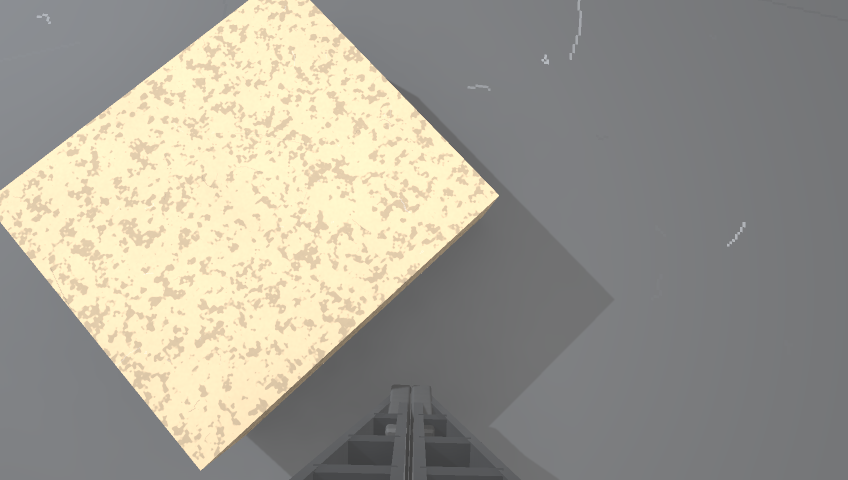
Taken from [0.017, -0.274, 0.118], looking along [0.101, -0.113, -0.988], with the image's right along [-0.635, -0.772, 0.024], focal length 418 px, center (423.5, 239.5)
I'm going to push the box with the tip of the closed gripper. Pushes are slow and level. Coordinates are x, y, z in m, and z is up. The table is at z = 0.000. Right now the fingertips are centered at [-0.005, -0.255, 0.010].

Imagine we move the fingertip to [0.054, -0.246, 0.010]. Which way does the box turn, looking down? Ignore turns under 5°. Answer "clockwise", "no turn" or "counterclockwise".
clockwise
